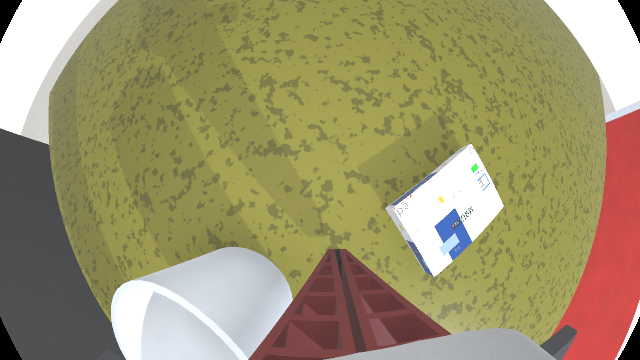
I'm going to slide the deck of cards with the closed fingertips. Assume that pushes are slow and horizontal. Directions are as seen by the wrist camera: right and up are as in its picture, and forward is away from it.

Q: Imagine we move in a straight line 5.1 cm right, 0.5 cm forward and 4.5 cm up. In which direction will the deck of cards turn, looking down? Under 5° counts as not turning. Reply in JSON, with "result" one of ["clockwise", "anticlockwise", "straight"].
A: {"result": "clockwise"}

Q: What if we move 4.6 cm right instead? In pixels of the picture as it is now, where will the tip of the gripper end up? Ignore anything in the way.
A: (403, 254)

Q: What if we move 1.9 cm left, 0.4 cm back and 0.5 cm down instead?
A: (306, 268)

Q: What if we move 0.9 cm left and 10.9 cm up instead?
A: (322, 91)

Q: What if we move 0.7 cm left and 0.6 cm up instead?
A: (326, 250)

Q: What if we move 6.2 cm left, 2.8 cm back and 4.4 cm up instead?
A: (223, 192)
